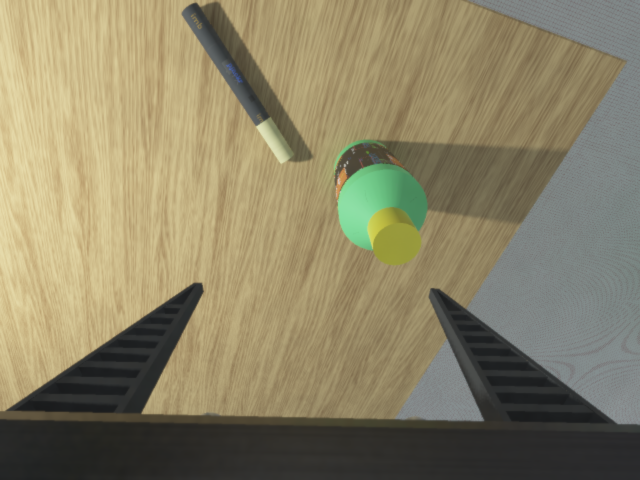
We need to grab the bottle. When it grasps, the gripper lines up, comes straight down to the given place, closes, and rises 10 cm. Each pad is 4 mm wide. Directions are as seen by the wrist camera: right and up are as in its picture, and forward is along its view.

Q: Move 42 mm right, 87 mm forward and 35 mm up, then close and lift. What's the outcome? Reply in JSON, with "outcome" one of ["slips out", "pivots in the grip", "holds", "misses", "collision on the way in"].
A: {"outcome": "holds"}

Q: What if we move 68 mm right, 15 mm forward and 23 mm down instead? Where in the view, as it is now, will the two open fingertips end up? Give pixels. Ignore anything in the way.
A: (373, 334) and (573, 339)

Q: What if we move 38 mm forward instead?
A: (231, 275) and (403, 280)

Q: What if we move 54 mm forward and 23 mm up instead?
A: (239, 230) and (395, 234)

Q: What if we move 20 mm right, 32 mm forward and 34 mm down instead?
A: (269, 346) and (447, 350)

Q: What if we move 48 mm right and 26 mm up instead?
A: (329, 220) and (555, 226)

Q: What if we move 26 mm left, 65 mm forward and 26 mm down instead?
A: (199, 315) and (346, 318)

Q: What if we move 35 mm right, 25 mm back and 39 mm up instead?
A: (286, 170) and (570, 177)

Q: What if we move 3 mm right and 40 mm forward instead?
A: (237, 275) and (407, 279)
